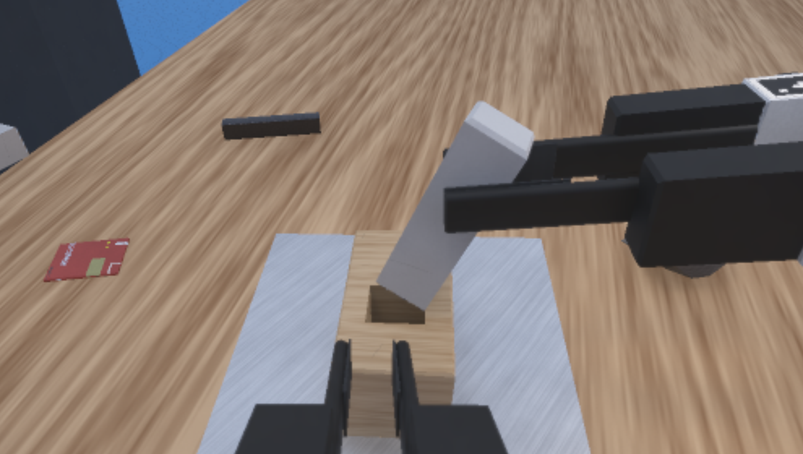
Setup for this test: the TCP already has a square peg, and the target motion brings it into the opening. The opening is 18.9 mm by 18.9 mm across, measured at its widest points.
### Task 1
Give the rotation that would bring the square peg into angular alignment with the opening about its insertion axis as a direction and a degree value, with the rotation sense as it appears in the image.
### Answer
anticlockwise 15.1 deg

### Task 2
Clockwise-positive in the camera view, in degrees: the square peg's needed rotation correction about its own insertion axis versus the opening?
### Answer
-15.1°

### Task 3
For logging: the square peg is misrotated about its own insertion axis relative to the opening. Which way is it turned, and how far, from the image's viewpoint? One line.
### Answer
clockwise 15.1 degrees

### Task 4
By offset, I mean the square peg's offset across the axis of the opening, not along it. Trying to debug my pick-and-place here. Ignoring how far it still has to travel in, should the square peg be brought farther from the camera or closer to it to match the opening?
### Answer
Closer

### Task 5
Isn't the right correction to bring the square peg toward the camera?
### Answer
Yes

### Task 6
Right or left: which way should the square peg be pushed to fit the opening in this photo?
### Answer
It should be pushed to the left.

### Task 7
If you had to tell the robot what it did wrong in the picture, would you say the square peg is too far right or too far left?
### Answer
I'd say it's too far right.

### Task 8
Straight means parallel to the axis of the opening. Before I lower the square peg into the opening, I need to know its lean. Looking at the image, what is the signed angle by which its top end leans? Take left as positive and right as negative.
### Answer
-24.9°

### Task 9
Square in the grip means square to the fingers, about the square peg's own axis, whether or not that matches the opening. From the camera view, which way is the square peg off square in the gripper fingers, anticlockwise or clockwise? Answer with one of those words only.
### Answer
clockwise
